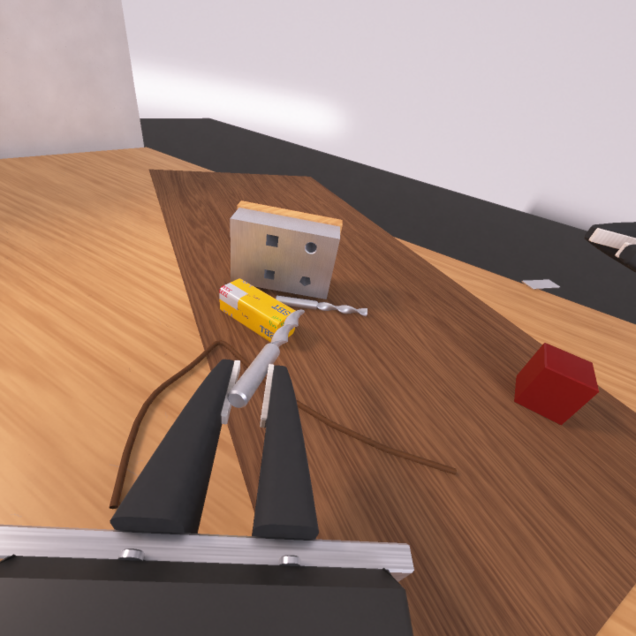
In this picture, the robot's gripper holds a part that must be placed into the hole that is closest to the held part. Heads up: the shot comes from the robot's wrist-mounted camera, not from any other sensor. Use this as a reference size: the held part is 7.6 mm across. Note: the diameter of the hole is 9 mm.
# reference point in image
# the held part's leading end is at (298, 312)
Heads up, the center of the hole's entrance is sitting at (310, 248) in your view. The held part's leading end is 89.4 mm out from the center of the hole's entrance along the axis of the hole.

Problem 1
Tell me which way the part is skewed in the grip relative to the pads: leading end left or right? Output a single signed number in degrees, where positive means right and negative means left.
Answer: 15
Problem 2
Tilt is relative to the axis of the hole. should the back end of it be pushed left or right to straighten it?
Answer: right
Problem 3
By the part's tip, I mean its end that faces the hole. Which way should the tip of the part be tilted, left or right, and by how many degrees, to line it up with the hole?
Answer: Left, 11 degrees
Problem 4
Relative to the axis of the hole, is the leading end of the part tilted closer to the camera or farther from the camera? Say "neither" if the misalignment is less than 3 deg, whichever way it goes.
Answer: farther
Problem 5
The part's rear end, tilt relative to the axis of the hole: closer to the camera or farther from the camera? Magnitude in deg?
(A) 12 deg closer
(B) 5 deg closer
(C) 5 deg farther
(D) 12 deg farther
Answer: A
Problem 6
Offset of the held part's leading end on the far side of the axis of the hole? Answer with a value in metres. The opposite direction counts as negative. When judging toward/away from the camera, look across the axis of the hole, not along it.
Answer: -0.001
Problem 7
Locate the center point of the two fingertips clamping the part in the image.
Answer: (254, 366)
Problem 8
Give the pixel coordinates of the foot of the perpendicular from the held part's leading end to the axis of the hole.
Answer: (298, 313)
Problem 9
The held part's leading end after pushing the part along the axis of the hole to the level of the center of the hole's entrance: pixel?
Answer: (311, 247)
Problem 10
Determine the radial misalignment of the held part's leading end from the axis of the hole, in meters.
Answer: 0.001 m
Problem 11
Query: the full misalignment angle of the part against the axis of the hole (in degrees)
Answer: 16 deg
